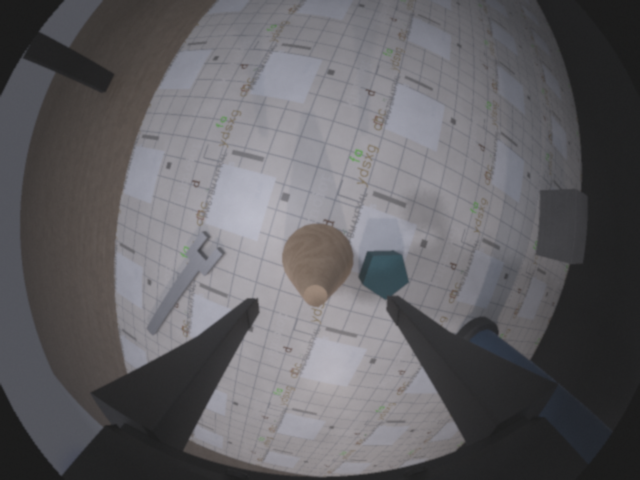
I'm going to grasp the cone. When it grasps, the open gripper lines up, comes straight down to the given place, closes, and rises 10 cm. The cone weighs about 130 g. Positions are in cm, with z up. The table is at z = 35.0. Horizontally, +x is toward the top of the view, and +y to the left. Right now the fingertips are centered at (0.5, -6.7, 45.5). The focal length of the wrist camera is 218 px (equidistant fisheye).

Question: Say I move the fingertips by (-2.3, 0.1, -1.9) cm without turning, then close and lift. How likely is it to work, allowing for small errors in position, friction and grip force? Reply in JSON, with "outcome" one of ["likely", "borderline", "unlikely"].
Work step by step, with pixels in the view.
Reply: Open fingertips: (266, 321) and (375, 319)
Their height above the table: 8.6 cm
Way in: clear.
Between the pads: nothing. They close 1.1 cm to the side of it.
Answer: {"outcome": "unlikely"}
